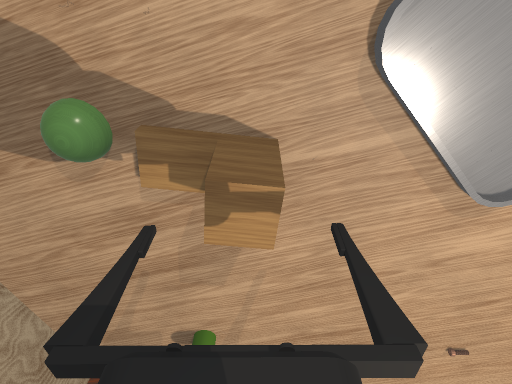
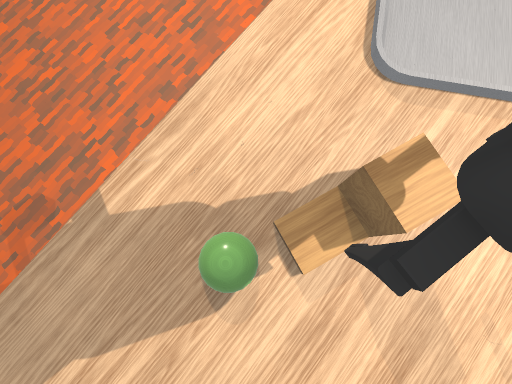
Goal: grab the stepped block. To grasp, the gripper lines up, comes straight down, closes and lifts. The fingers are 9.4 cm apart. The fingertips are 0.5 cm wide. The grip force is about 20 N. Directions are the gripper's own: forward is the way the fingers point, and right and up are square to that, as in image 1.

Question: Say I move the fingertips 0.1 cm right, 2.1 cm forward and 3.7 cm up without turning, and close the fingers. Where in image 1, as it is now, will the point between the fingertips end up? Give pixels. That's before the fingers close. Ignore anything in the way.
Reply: (244, 147)

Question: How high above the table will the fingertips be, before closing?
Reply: 4.0 cm

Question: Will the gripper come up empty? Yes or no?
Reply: Yes

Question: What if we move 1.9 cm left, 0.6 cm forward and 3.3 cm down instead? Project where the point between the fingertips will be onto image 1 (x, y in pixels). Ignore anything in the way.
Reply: (215, 262)

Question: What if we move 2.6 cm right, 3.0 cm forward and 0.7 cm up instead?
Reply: (286, 186)

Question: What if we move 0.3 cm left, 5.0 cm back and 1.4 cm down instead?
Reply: (232, 330)

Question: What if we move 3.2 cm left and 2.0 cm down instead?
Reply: (190, 254)
